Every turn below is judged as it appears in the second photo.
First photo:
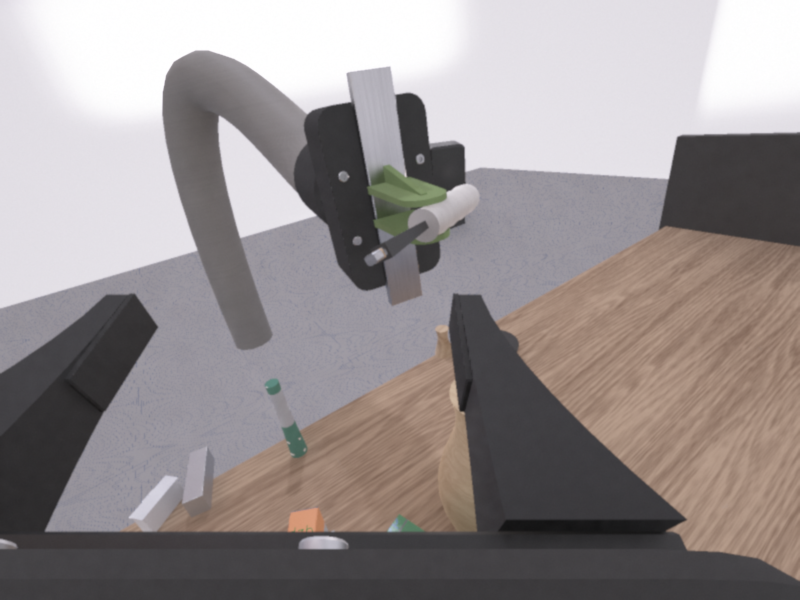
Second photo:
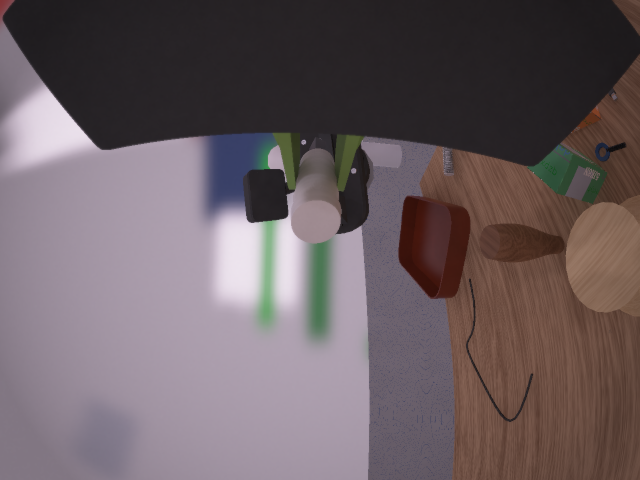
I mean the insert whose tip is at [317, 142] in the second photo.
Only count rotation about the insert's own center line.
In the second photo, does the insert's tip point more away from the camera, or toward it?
Away

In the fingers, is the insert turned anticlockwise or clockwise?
Clockwise
